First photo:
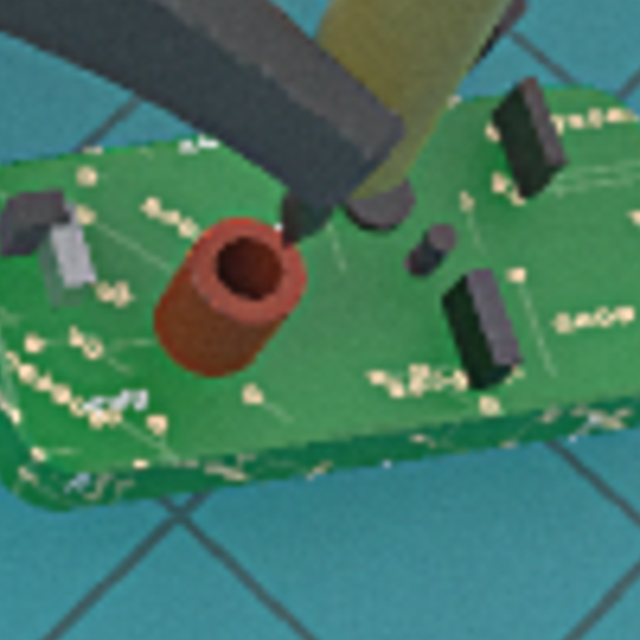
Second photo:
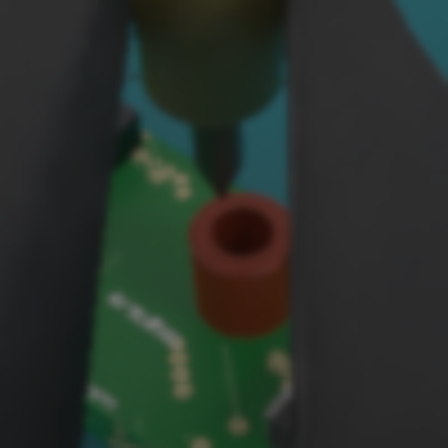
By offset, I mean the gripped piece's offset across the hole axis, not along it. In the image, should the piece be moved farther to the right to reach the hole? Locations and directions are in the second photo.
Yes
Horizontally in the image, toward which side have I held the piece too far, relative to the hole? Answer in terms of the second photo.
The left.
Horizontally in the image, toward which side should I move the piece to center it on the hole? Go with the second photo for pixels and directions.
The right.
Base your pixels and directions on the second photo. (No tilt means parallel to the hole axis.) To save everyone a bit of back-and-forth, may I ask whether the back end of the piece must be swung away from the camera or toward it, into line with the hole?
Away
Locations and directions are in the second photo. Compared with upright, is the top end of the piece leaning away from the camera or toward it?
toward
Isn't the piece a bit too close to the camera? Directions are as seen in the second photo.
No
